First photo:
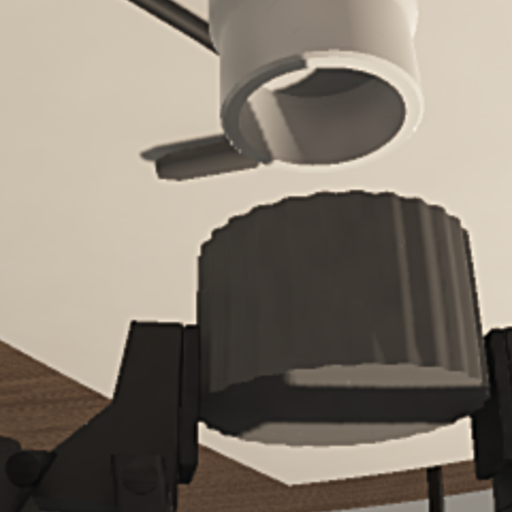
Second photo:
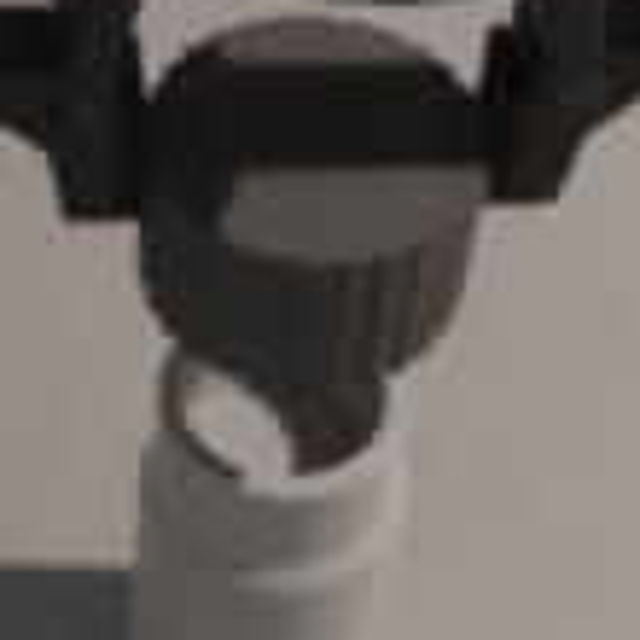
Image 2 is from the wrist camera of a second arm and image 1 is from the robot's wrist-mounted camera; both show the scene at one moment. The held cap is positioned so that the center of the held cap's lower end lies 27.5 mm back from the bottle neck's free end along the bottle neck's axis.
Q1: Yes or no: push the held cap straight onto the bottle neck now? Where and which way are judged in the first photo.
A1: Yes. It's lined up and straight, so slide it straight on.
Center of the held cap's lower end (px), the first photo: (334, 259)
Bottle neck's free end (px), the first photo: (322, 120)
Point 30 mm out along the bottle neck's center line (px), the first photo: (334, 274)
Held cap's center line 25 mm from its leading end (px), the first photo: (342, 410)
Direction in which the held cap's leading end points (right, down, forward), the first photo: [0.03, -0.81, 0.59]
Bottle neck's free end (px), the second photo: (284, 391)
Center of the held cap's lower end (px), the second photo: (300, 264)
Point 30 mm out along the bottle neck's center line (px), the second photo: (302, 253)
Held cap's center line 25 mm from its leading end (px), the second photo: (317, 131)
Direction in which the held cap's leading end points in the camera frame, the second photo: [-0.04, 0.80, 0.60]
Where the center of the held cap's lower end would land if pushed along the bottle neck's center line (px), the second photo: (284, 389)
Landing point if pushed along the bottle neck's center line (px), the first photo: (323, 118)
